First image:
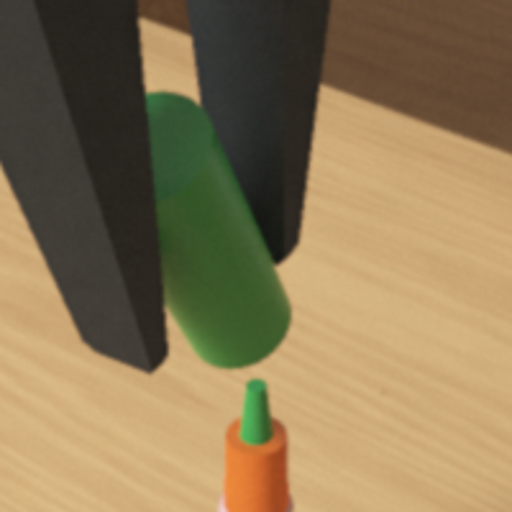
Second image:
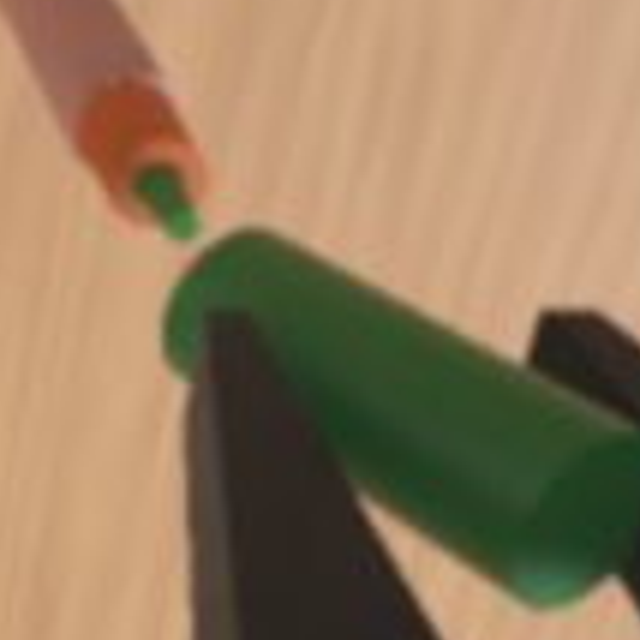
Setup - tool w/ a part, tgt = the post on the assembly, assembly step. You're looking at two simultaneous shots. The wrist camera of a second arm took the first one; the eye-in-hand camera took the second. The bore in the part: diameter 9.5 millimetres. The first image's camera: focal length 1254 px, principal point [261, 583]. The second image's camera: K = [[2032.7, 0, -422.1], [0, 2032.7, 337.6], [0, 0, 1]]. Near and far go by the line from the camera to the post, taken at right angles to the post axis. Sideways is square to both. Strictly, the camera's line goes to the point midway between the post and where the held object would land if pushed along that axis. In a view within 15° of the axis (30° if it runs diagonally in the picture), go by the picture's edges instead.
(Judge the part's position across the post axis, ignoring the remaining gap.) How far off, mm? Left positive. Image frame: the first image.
1.9 mm
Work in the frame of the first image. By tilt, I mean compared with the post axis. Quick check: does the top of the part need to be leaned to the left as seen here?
No.
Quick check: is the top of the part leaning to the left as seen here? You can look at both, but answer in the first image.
Yes.
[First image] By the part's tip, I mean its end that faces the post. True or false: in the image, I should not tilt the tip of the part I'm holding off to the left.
False
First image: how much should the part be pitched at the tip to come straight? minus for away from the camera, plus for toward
+23°
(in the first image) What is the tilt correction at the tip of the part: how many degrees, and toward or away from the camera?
23° toward the camera
